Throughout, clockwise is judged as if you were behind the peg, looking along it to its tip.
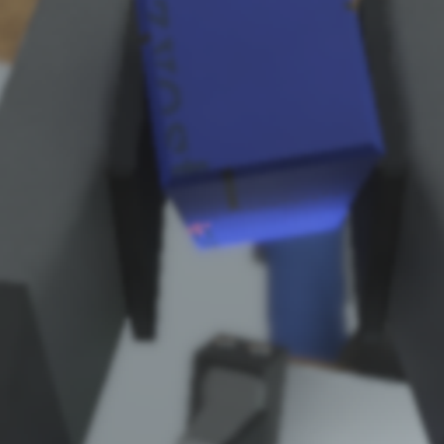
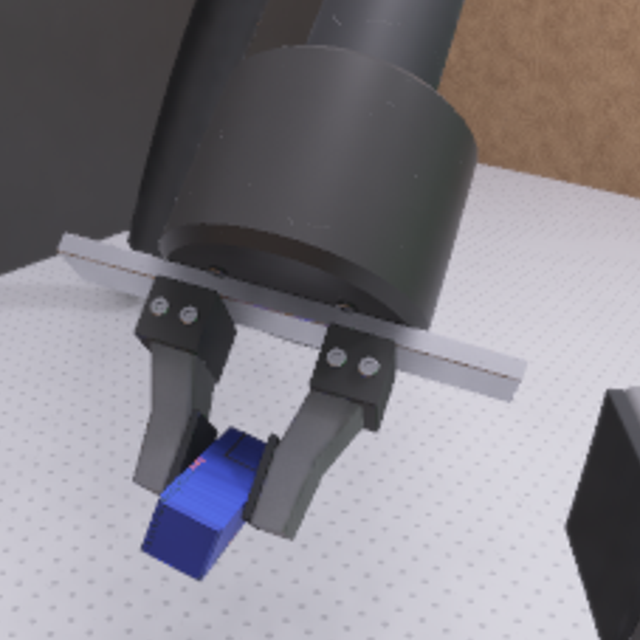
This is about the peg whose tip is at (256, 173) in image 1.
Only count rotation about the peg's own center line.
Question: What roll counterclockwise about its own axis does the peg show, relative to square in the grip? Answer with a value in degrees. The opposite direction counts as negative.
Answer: +9
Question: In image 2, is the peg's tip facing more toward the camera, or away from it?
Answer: Toward
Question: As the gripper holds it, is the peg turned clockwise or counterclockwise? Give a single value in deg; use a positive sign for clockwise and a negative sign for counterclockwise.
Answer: -9
